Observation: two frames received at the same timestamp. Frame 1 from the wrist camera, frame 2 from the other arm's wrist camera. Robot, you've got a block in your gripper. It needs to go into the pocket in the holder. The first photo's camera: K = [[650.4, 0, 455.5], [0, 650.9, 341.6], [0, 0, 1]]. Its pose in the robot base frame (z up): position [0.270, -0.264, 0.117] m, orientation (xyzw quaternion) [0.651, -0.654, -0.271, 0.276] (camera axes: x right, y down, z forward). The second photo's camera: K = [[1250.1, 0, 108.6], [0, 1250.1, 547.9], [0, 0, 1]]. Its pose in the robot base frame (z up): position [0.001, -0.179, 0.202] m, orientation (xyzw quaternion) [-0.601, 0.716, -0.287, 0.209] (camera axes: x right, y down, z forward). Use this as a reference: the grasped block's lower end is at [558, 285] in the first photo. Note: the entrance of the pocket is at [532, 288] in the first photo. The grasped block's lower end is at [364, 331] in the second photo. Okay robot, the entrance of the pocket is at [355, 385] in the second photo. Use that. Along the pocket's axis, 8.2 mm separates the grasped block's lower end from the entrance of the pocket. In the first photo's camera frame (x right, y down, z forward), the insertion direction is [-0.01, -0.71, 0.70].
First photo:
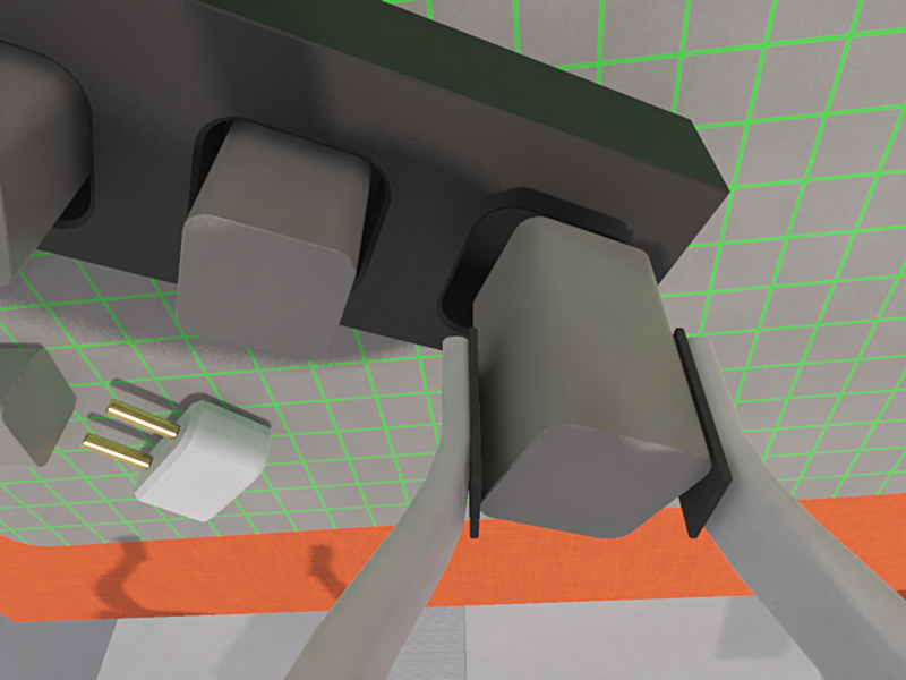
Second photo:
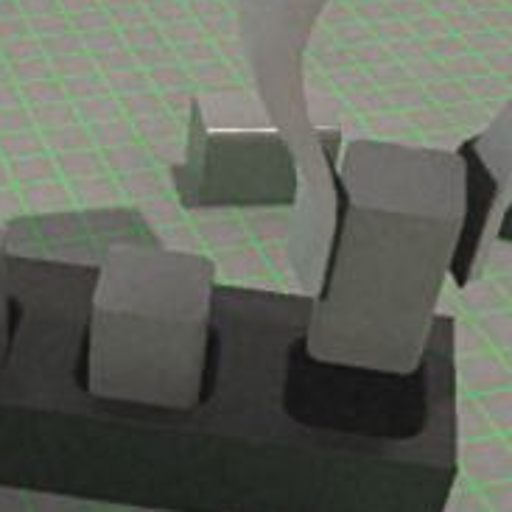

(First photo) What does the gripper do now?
Move the block 4.5 mm left and 6.9 mm farther from the camera. Then guide it straight in.
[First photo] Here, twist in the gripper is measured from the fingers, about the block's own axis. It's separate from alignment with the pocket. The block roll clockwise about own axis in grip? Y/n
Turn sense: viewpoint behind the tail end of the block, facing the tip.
yes
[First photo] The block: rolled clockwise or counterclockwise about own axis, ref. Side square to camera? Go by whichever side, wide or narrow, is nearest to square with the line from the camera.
clockwise
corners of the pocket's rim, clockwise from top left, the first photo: [490, 201], [643, 250], [566, 357], [432, 322]
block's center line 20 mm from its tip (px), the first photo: [572, 378]
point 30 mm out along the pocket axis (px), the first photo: [550, 417]
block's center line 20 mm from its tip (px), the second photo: [384, 255]
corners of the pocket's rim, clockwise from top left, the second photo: [293, 334], [422, 352], [423, 440], [283, 420]
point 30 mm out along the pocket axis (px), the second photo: [384, 270]
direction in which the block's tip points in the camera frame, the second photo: [-0.04, 0.63, 0.77]
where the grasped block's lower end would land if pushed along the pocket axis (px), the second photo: [356, 360]
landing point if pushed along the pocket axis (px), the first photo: [552, 254]
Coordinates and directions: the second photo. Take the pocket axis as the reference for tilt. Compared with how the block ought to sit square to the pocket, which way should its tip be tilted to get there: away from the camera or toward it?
Toward it
